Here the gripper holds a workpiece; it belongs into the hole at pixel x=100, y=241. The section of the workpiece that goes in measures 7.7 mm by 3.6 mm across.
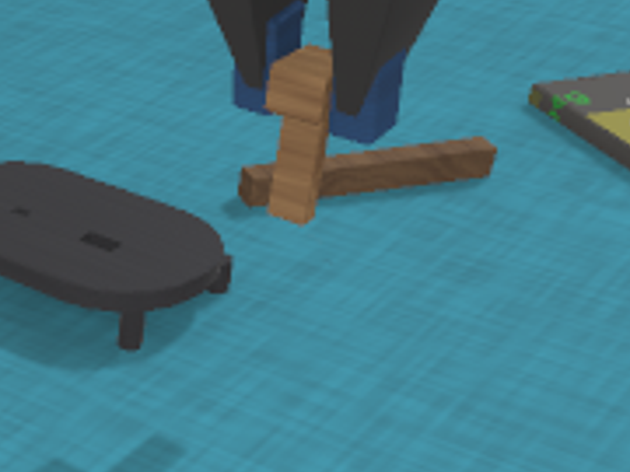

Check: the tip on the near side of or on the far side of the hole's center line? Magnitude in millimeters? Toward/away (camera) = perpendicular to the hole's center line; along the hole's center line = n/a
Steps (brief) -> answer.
Tip at (290, 217), hole at (100, 241)
Gap along the axis ≈ 20.0 mm
Pushed straight in, it lands at (274, 311)
Its miss has a component of 57.2 px to the near side
Scale that way ≈ 2.42 px/mm
Offset = 57.2 / 2.42 = 23.6 mm
So: 23.6 mm to the near side
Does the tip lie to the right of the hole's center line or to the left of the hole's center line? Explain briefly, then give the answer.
Tip at (290, 217), hole at (100, 241)
Gap along the axis ≈ 20.0 mm
Pushed straight in, it lands at (274, 311)
Its miss has a component of 180.7 px right
Scale that way ≈ 5.12 px/mm
Offset = 180.7 / 5.12 = 35.3 mm
So: right
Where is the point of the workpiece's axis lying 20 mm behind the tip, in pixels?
(307, 114)
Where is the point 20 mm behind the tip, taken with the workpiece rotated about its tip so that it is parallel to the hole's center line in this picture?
(307, 114)
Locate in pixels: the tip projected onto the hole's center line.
(107, 153)
